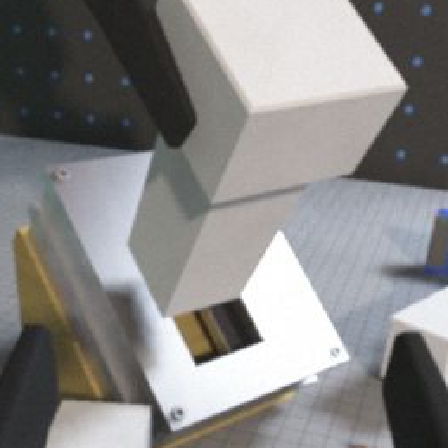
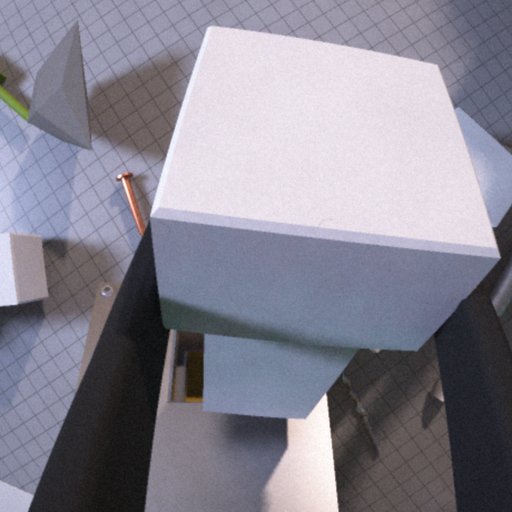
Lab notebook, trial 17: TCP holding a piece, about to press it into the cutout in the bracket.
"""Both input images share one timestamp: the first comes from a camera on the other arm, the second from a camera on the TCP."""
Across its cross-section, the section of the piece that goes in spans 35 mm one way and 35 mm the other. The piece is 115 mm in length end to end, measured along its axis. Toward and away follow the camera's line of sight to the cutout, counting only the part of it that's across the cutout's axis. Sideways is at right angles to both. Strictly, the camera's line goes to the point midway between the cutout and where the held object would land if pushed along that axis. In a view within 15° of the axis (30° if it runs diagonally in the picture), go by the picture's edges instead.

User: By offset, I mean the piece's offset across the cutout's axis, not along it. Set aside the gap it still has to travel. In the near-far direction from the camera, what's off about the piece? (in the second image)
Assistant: It's too near the camera.
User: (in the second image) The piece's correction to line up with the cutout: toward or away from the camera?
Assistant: Away
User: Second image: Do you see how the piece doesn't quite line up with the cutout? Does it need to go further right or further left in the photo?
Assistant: It needs to go further left.
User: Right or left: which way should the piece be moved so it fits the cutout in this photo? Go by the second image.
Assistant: left
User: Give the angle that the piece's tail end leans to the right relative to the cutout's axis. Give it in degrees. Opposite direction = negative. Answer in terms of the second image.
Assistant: 7
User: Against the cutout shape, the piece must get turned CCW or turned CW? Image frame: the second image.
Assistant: CCW
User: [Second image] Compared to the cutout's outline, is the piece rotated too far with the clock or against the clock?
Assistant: with
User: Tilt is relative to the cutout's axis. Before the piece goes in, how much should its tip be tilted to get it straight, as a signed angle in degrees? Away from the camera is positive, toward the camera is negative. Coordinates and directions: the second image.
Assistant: -8°
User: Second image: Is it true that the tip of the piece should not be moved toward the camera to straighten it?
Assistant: No
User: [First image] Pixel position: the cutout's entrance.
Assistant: (211, 314)
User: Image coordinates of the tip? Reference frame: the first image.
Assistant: (183, 272)
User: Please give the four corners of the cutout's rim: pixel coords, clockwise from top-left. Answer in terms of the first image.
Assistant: (157, 286), (226, 268), (263, 340), (196, 364)
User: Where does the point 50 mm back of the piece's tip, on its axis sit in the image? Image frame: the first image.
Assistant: (218, 190)
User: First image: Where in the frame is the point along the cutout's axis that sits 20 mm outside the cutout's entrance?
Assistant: (233, 292)
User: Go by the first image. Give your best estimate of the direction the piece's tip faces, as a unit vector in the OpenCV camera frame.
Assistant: [-0.27, 0.43, 0.86]
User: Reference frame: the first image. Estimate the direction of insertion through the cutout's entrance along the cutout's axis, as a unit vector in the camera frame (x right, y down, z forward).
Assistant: [-0.44, 0.38, 0.81]
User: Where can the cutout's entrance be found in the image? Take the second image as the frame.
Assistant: (218, 359)
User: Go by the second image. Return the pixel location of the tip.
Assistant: (257, 370)
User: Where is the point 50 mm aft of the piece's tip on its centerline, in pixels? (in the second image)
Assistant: (276, 305)
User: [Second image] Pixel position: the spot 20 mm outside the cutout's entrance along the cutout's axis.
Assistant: (212, 333)
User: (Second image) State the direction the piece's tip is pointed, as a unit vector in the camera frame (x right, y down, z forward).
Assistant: [-0.17, 0.64, 0.75]
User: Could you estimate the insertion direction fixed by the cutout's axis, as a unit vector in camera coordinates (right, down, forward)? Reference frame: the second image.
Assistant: [-0.02, 0.72, 0.69]
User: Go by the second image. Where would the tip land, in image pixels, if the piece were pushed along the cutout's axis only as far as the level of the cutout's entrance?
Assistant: (259, 390)
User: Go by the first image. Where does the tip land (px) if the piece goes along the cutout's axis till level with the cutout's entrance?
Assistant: (166, 293)
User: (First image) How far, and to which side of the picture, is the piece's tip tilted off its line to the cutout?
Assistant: 10° to the right
